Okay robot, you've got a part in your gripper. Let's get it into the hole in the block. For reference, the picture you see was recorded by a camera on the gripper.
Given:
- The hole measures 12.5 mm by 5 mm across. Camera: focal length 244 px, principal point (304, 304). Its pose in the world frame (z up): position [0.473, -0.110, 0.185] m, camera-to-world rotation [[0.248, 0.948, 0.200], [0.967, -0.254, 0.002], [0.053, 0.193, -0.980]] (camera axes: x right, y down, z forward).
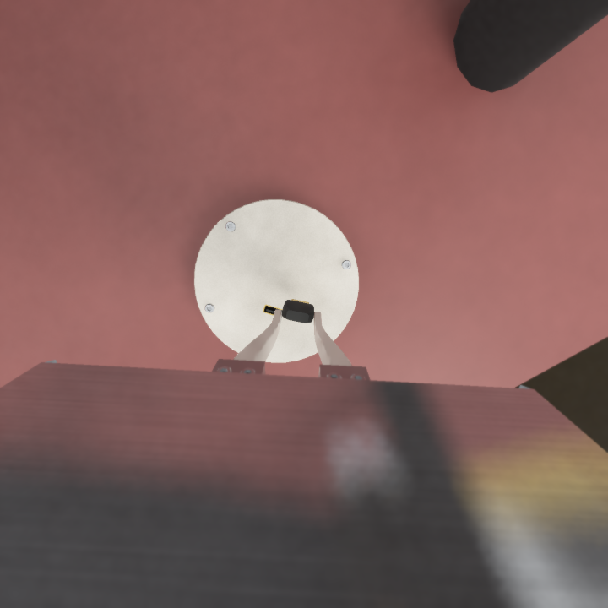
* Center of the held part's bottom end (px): (299, 303)
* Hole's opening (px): (273, 310)
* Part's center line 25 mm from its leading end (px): (297, 314)
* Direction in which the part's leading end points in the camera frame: [0.03, -0.25, 0.97]
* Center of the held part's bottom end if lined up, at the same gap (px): (272, 314)
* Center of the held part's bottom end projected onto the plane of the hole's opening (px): (299, 300)
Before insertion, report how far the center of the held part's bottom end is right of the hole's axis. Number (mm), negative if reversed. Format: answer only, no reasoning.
19
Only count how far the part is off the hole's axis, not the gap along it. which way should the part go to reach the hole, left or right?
left
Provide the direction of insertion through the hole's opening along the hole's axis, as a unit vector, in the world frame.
[0.00, 0.00, -1.00]
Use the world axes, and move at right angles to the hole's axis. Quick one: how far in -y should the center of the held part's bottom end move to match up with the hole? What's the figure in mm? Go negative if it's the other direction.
20
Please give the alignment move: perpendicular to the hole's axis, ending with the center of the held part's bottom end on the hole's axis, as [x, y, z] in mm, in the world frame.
[2.2, -20.1, 0.0]
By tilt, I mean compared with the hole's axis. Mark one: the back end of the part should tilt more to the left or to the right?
right
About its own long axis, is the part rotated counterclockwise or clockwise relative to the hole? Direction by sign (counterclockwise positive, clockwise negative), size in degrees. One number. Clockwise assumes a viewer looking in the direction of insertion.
6
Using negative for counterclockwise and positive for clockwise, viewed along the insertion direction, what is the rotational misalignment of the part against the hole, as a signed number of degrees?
-6°
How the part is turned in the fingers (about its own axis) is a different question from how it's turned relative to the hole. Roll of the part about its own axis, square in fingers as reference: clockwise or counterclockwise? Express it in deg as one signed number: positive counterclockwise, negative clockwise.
-9
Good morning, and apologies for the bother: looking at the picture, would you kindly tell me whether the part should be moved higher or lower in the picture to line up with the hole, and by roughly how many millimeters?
Lower, by 7 mm
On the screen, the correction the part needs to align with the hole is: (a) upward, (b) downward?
(b) downward
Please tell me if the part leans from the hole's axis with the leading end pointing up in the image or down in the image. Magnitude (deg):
Up, 3 deg
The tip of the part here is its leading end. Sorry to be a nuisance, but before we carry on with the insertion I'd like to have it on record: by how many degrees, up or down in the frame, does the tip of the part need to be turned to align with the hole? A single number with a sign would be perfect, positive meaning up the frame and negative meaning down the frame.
-3°
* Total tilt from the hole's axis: 6 deg
